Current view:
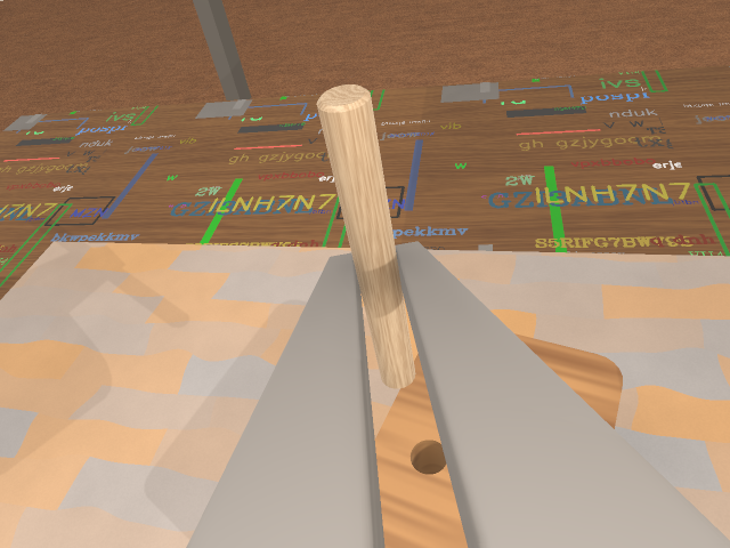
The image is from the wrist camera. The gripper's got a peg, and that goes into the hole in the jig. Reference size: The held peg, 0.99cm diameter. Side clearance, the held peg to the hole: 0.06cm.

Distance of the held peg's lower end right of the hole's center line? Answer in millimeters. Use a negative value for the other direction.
-5.1

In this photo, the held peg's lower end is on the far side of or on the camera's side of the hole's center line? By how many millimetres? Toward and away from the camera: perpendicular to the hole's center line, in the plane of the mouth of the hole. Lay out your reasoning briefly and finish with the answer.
Tip at (398, 375), hole at (428, 456)
Gap along the axis ≈ 23.9 mm
Pushed straight in, it lands at (406, 421)
Its miss has a component of 38.2 px away from the camera
Scale that way ≈ 2.96 px/mm
Offset = 38.2 / 2.96 = 12.9 mm
Final answer: far side, 12.9 mm

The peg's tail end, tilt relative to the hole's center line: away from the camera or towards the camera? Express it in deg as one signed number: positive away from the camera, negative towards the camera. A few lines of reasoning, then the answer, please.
If it were straight, the peg would be seen about 37° from end-on
It's seen about 37° from end-on
Its tail end leans 37 - 37 = 0°
Final answer: 0

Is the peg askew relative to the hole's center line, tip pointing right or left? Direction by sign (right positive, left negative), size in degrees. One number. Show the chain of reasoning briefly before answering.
Tip at (398, 375)
50 mm back along its center line: (371, 241)
If it were straight, that would be at (374, 241)
The difference has a component of 2.7 px left
At about 4.49 px/mm, that's 2.7 / 4.49 = 0.6 mm
Its tail end leans asin(0.6 / 50) = 1° that way, so its tip points right
Final answer: 1
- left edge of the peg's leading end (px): (384, 378)
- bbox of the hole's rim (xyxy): [410, 439, 447, 474]
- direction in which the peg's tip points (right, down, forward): [0.15, 0.72, 0.68]
